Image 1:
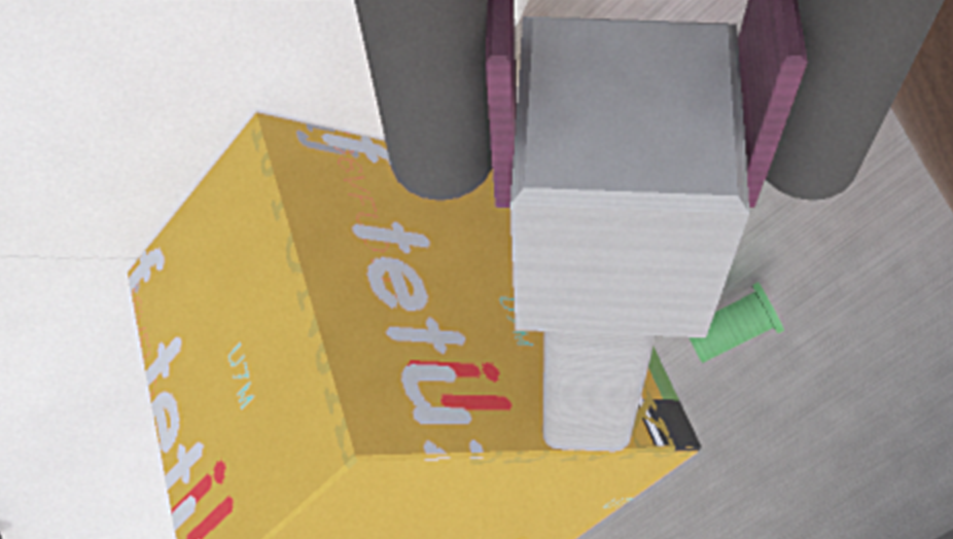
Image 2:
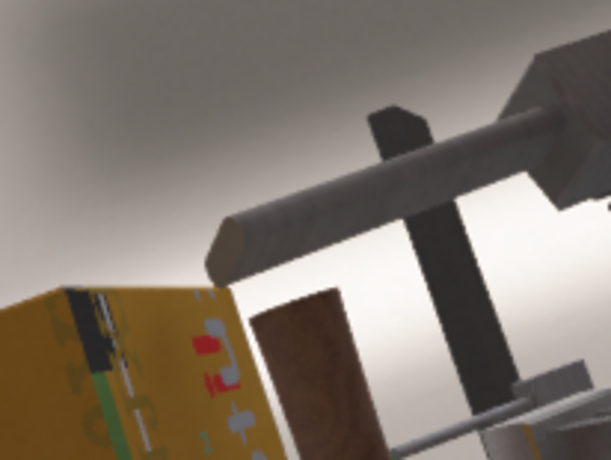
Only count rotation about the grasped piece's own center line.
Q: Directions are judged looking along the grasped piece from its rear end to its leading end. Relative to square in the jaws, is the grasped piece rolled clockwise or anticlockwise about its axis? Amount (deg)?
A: 3° clockwise
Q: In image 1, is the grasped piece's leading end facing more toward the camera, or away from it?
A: away
